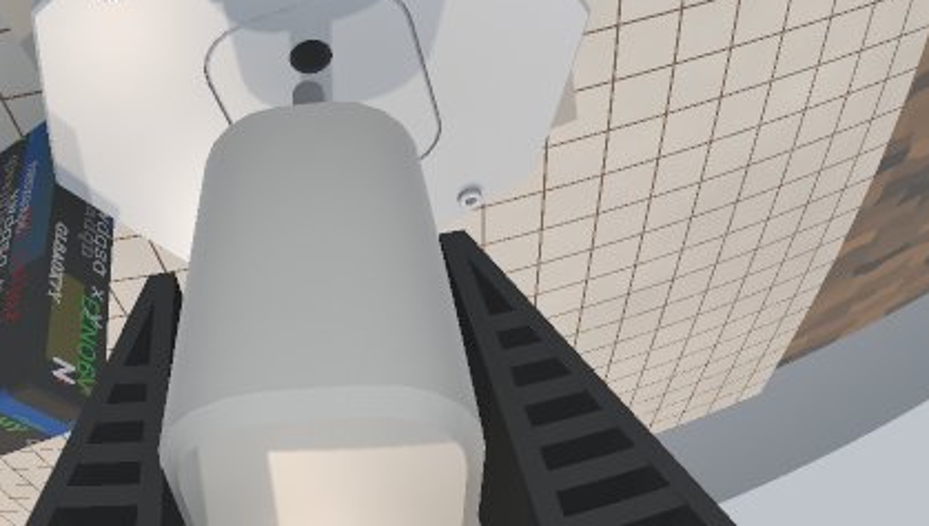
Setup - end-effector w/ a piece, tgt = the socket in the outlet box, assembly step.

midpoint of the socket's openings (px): (329,103)
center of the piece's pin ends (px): (315,149)
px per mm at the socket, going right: 6.8
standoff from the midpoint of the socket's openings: 4.9 mm
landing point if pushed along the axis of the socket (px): (310,126)
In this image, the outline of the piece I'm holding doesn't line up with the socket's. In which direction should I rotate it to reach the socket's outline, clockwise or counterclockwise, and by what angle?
Counterclockwise, 12°.
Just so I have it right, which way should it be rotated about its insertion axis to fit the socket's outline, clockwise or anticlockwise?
Anticlockwise
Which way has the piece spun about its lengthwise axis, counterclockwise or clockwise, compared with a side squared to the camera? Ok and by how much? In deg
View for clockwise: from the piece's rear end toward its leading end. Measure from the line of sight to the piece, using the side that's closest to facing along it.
counterclockwise, 3°
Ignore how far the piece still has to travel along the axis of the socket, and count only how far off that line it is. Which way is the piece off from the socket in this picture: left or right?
left
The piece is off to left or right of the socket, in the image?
Left
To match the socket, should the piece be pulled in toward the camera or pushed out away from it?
Pulled in
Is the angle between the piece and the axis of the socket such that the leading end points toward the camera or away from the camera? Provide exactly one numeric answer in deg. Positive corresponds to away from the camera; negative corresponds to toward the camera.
13
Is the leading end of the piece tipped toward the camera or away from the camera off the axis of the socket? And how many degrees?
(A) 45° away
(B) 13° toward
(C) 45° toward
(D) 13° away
D
